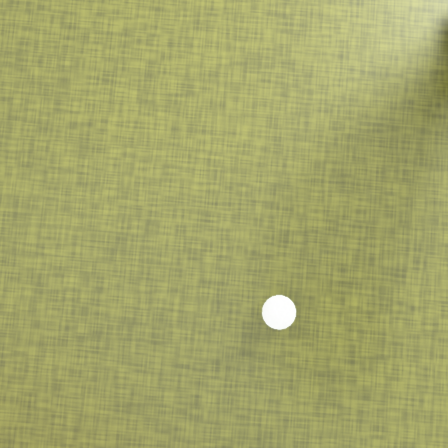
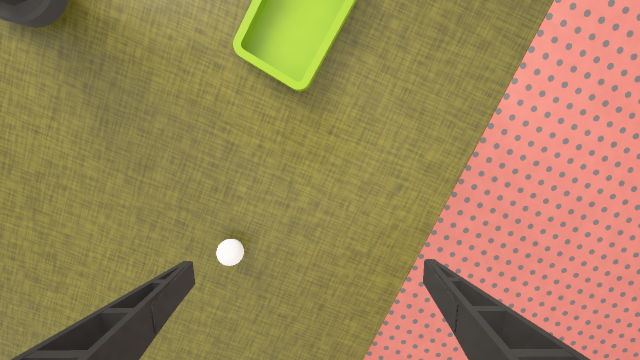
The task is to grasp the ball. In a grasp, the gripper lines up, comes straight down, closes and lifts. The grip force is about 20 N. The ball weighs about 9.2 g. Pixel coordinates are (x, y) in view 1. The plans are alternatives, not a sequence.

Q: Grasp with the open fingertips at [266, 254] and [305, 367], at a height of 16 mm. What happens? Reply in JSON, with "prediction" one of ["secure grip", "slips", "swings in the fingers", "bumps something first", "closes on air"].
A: {"prediction": "secure grip"}

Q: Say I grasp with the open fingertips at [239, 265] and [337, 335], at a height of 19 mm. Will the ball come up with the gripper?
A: No.

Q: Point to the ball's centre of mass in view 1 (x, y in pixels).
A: [278, 312]

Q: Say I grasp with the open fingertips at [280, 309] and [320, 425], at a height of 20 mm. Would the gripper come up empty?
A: Yes.

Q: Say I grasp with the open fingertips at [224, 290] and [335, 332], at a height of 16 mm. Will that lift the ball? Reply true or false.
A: true
